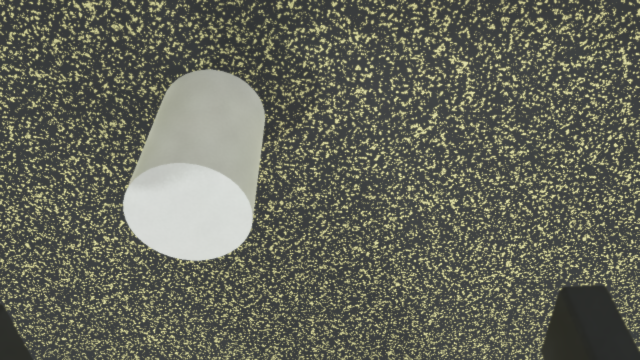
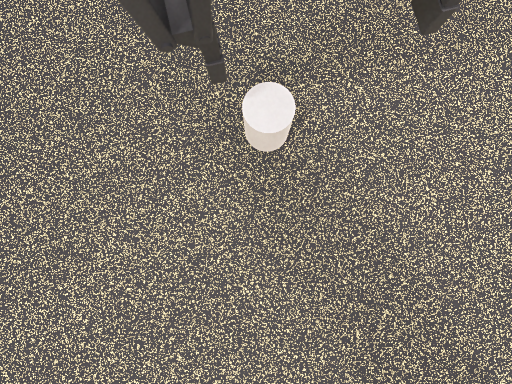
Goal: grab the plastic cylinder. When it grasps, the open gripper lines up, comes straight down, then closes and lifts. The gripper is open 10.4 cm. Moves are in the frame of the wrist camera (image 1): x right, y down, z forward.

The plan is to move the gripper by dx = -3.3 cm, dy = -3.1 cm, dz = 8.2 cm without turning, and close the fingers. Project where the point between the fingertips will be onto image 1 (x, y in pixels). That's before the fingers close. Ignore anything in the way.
(200, 174)

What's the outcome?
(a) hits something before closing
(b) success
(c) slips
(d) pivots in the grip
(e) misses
b

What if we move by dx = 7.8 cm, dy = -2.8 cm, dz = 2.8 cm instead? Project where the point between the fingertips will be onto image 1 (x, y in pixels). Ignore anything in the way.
(609, 186)

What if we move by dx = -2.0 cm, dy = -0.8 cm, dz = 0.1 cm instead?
(185, 287)
